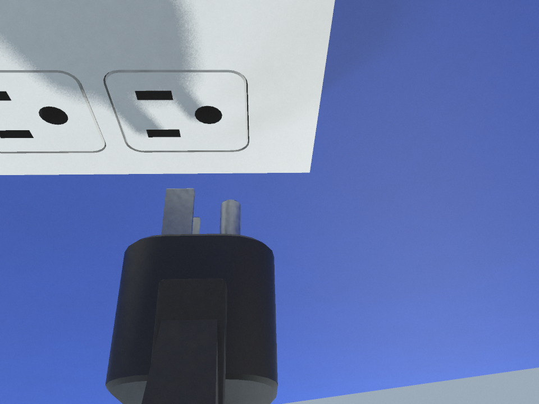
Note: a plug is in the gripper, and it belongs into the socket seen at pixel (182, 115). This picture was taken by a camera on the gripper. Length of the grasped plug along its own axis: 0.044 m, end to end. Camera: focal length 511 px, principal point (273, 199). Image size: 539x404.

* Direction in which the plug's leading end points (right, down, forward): [-0.03, -0.85, 0.53]
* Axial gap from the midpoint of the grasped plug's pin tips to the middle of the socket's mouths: 13.7 mm
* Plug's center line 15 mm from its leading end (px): (202, 261)

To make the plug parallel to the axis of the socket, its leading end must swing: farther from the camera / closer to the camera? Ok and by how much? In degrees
0°
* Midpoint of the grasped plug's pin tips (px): (206, 203)
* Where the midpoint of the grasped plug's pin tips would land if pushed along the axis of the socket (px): (208, 157)
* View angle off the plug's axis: 58°

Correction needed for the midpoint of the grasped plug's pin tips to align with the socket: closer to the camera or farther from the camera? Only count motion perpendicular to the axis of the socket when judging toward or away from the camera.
Closer

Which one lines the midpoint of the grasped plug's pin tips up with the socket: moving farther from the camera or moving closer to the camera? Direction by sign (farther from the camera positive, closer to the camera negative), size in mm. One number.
-15.1

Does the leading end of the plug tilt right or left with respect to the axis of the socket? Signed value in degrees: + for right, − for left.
0
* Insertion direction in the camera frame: [-0.03, -0.85, 0.53]
